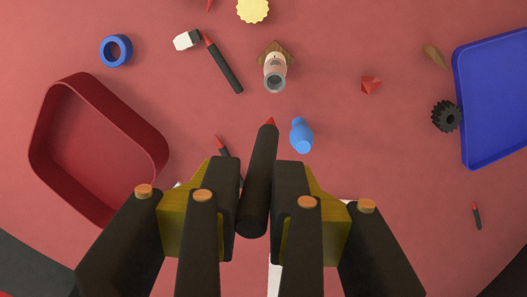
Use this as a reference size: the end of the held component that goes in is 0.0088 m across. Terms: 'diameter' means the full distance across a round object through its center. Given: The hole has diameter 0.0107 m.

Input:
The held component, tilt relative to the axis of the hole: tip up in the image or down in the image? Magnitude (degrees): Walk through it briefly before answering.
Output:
Tip at (271,118)
50 mm back along its center line: (260,174)
If it were straight, that would be at (268,169)
The difference has a component of 5.3 px down in the image
At about 2.48 px/mm, that's 5.3 / 2.48 = 2.1 mm
Its rear end leans asin(2.1 / 50) = 2° that way, so its tip points up in the image
=> 2° up
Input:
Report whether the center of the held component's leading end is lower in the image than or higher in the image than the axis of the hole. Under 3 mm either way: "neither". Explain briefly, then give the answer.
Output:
Tip at (271,118), hole at (274,82)
Gap along the axis ≈ 55.4 mm
Pushed straight in, it lands at (273,90)
Its miss has a component of 7.8 px down in the image
Scale that way ≈ 1.42 px/mm
Offset = 7.8 / 1.42 = 5.5 mm
=> Lower
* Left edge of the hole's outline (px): (266,82)
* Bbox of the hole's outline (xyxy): [266, 74, 282, 89]
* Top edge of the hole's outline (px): (274,74)
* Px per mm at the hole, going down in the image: 1.4
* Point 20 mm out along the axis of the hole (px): (274,89)
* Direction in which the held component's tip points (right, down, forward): [0.10, -0.49, 0.86]
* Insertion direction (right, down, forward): [0.04, -0.46, 0.89]
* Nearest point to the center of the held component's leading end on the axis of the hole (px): (273,108)
